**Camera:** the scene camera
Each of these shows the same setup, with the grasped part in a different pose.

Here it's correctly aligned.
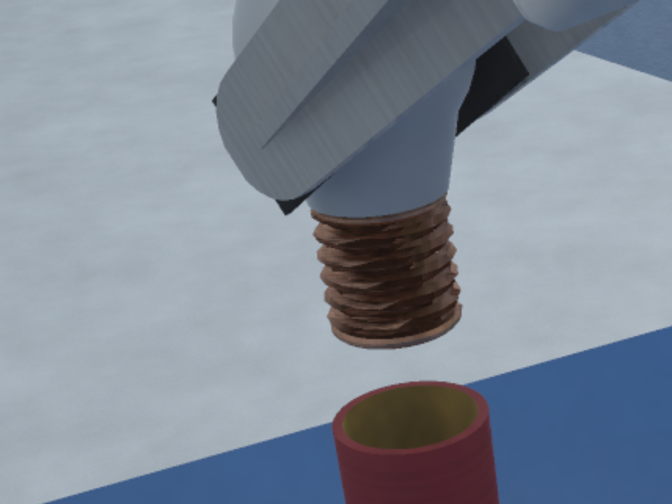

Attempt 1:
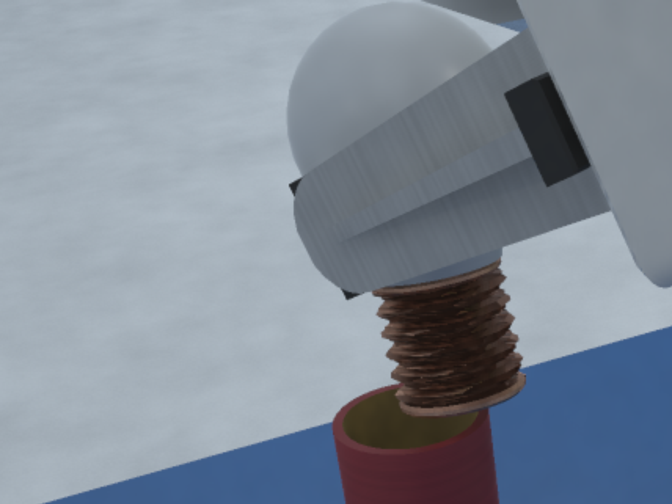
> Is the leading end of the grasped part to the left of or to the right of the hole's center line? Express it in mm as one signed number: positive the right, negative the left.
11
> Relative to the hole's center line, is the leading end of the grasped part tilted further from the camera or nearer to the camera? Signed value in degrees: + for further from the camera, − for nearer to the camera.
-11.1
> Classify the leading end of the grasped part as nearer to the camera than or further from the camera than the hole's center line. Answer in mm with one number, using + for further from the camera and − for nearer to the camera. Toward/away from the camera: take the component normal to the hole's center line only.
-5
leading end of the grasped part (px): (463, 397)
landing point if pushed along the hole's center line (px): (466, 419)
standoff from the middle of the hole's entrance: 5 mm

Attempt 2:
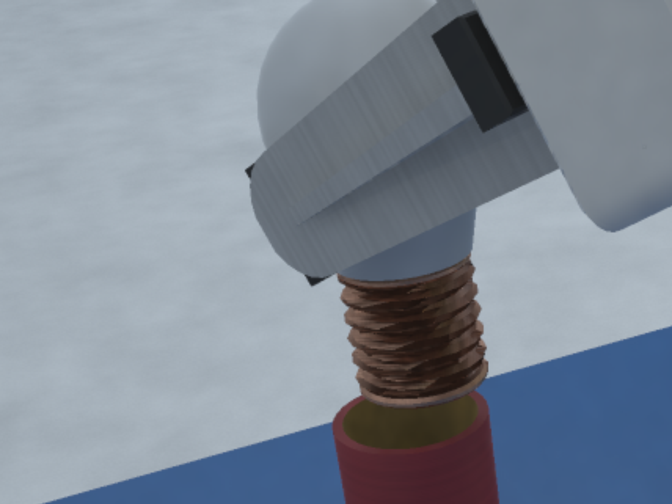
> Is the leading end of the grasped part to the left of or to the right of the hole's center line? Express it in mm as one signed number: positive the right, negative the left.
4
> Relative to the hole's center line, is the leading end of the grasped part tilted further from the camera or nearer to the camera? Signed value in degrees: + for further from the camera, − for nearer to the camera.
-1.7
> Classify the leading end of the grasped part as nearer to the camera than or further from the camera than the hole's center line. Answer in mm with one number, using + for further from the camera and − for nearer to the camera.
-3
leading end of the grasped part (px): (424, 381)
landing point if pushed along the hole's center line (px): (430, 421)
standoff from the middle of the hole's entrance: 9 mm

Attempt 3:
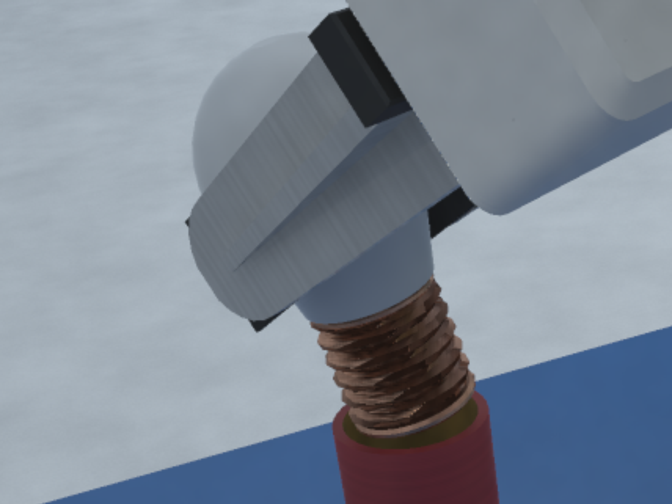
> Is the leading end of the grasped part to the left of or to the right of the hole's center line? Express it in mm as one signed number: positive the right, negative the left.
1
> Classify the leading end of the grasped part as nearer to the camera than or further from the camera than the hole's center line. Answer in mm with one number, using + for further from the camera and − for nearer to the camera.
-1
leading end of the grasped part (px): (416, 405)
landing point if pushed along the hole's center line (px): (418, 418)
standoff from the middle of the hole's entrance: 3 mm

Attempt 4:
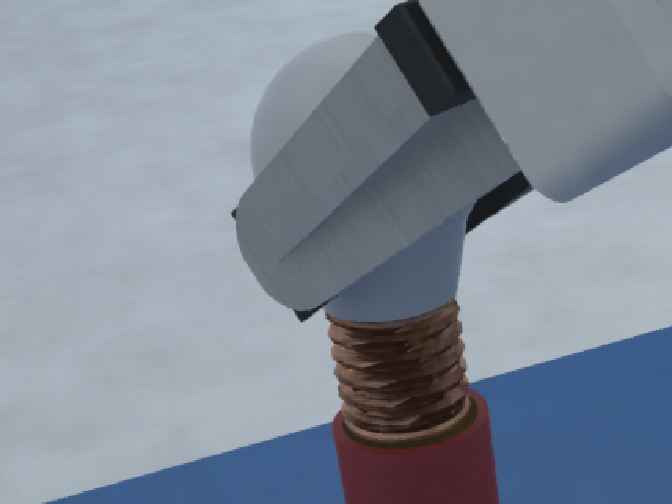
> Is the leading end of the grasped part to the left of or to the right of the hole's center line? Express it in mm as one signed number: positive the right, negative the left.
0
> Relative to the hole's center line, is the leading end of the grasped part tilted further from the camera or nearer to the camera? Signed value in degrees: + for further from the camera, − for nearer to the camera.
0.1
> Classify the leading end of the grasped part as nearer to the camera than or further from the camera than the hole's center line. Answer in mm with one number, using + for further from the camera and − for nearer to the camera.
0
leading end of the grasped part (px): (408, 414)
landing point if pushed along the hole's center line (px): (408, 415)
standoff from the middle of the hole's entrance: 0 mm

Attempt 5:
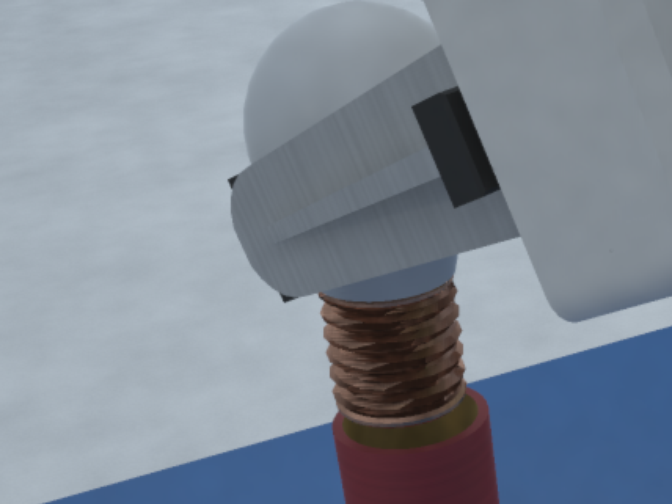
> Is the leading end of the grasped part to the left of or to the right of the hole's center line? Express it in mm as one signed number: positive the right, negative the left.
-1
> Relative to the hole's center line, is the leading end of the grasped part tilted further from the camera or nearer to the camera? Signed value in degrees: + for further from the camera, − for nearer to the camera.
0.5
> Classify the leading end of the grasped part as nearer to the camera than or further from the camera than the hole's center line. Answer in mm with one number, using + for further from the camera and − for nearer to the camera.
-5
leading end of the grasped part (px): (401, 399)
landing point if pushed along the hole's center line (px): (406, 428)
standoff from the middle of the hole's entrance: 7 mm
